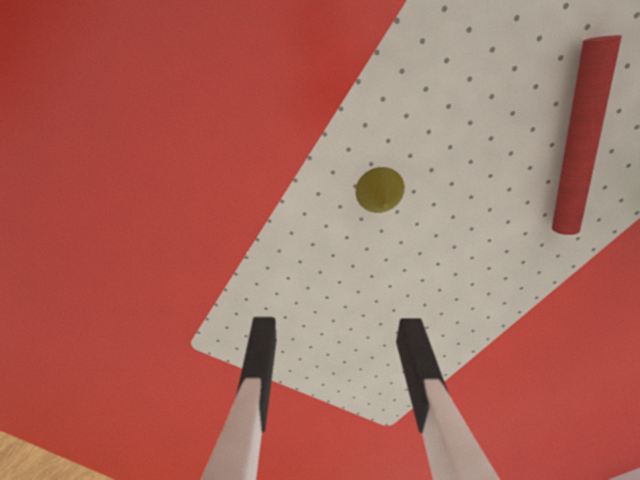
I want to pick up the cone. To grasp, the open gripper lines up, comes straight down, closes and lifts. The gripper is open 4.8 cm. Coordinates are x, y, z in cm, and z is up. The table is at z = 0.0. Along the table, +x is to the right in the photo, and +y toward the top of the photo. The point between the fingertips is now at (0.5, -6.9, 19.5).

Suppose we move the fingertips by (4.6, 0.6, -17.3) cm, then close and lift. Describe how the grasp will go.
The fingers miss it, and close on air.

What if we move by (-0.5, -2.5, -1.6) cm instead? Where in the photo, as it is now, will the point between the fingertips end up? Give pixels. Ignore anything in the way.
(323, 344)

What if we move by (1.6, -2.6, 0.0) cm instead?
(372, 373)

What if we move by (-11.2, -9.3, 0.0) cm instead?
(118, 464)

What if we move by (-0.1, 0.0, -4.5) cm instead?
(330, 266)
